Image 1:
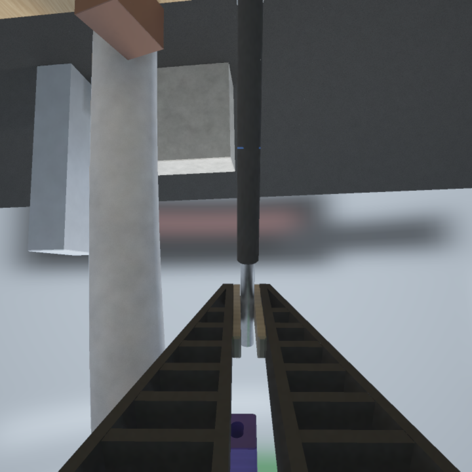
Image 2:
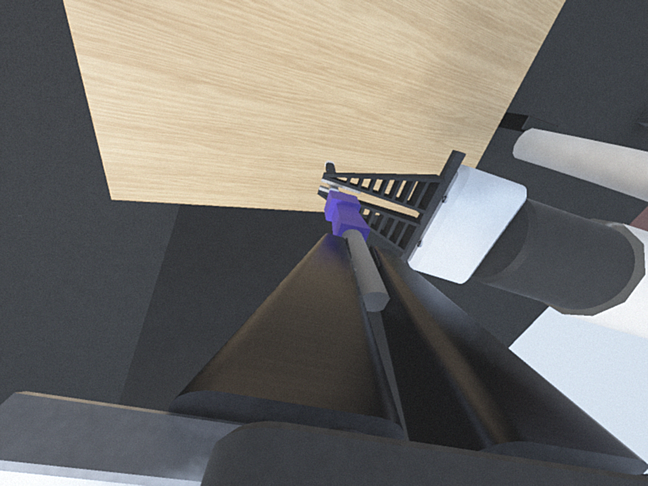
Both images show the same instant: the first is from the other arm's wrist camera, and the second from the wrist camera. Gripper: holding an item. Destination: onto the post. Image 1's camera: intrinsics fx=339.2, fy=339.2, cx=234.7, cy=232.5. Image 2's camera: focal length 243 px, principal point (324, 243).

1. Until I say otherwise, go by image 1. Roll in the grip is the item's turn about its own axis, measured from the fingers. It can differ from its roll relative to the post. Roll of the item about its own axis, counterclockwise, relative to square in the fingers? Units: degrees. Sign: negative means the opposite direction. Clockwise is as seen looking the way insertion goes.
2
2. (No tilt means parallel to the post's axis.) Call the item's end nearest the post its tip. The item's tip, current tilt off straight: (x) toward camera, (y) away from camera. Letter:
y
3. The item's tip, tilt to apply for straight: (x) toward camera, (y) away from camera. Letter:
x
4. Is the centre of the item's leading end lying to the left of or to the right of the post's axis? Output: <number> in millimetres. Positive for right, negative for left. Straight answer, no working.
-2.7
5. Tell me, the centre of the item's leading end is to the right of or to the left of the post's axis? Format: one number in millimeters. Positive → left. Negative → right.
2.7
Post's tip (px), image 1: (246, 340)
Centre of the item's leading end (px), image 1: (237, 429)
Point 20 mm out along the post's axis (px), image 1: (246, 400)
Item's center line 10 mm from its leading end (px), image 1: (237, 458)
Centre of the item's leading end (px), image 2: (339, 203)
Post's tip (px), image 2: (334, 191)
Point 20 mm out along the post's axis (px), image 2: (335, 201)
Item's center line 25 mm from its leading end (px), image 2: (347, 224)
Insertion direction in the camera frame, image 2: [-0.01, -0.47, 0.88]
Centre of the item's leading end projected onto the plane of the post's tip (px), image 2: (336, 188)
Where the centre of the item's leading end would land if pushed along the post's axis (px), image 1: (237, 342)
